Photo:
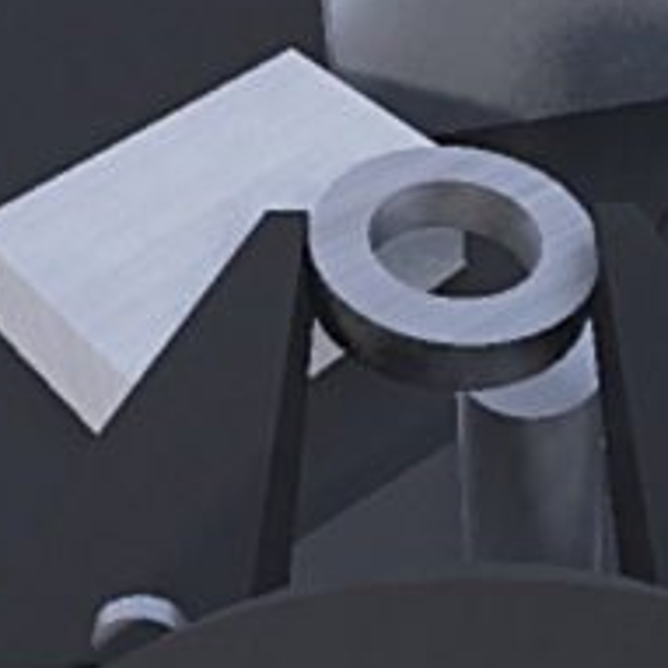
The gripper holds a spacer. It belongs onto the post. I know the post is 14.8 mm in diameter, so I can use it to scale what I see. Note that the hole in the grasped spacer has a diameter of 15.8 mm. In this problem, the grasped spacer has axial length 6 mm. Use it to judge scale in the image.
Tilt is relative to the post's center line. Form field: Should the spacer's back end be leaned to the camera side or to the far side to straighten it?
The back end should be leaned 3° to the camera side.
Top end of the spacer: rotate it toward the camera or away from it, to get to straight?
Toward
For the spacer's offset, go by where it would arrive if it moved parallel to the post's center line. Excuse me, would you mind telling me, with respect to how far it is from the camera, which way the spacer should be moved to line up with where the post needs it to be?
Farther from the camera
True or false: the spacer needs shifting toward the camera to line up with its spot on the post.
False
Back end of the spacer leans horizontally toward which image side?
Right
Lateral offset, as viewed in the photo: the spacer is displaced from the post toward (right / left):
Left
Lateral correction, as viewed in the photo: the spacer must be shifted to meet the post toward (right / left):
Right
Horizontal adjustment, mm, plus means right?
7.6 mm
